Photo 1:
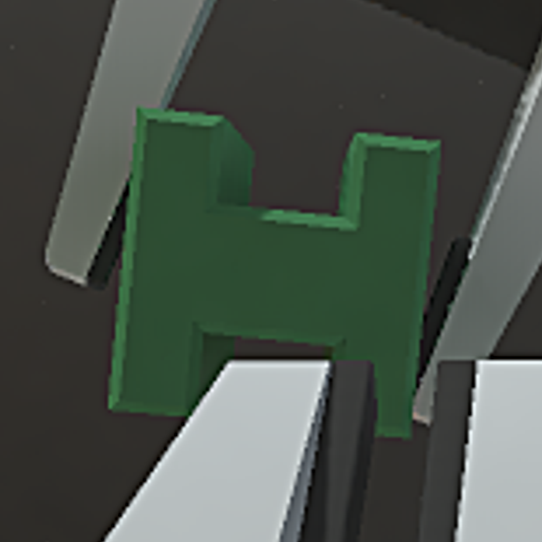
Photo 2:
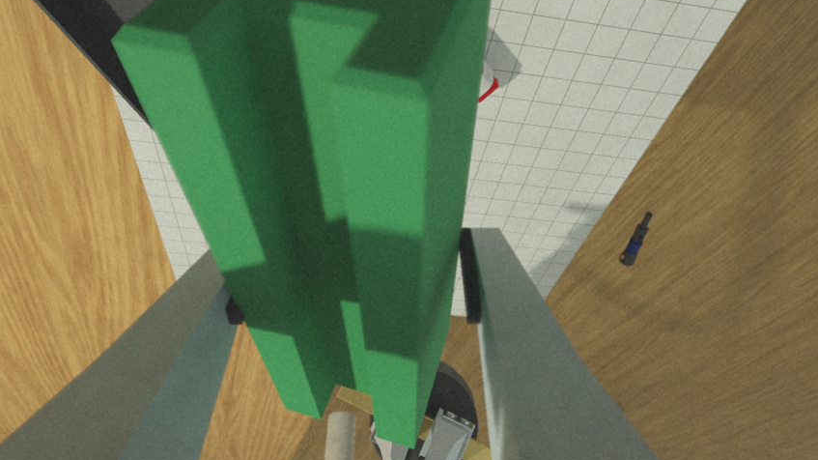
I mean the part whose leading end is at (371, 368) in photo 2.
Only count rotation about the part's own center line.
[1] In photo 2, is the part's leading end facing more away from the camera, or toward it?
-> Away

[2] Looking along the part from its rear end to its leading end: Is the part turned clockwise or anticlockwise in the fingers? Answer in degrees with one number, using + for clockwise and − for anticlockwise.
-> 17

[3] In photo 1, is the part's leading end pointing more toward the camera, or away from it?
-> Toward

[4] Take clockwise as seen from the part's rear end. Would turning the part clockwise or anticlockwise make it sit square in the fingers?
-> Anticlockwise

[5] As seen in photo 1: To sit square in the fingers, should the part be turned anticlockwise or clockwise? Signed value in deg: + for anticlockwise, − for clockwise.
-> -17
